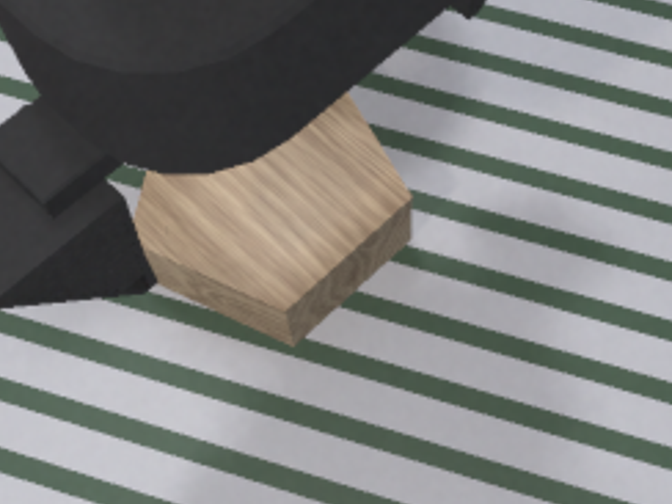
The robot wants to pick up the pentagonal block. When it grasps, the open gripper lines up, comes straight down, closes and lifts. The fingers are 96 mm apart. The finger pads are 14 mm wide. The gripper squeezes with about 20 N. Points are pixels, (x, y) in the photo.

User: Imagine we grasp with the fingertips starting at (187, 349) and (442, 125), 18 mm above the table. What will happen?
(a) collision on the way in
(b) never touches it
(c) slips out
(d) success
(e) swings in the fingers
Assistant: d
